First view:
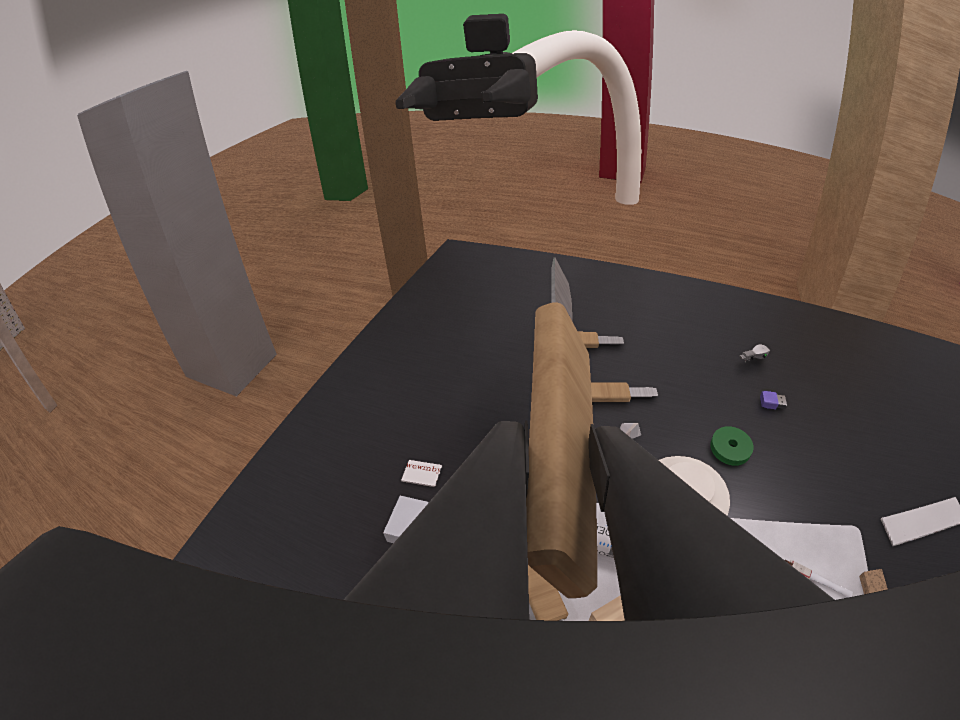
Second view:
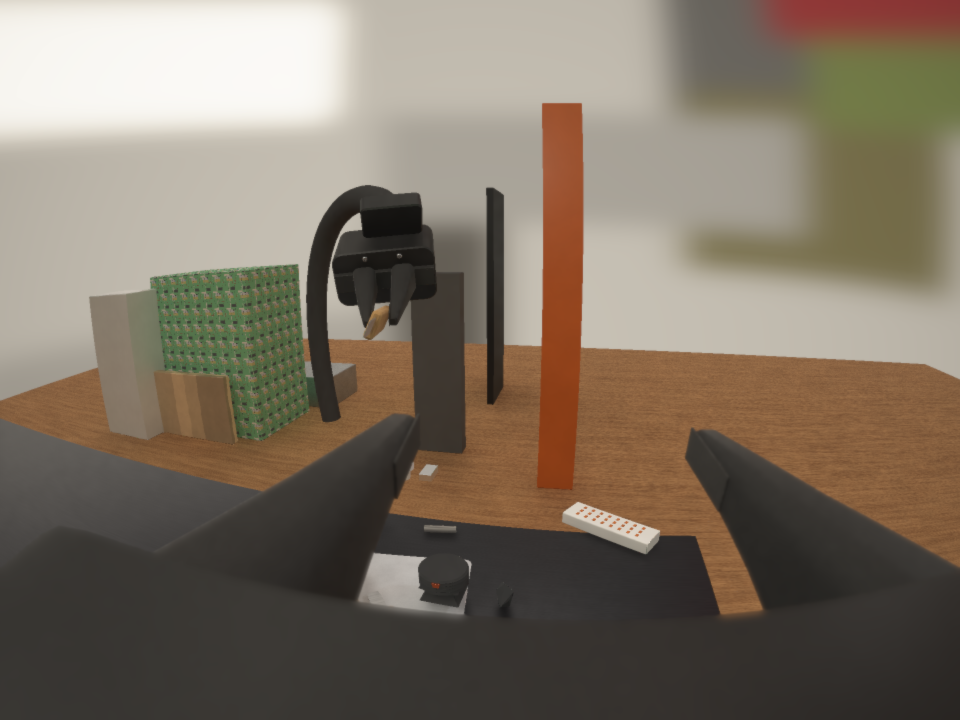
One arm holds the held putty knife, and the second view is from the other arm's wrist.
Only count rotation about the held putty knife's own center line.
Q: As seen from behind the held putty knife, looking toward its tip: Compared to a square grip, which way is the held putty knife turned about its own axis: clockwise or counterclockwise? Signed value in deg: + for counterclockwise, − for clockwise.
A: 29
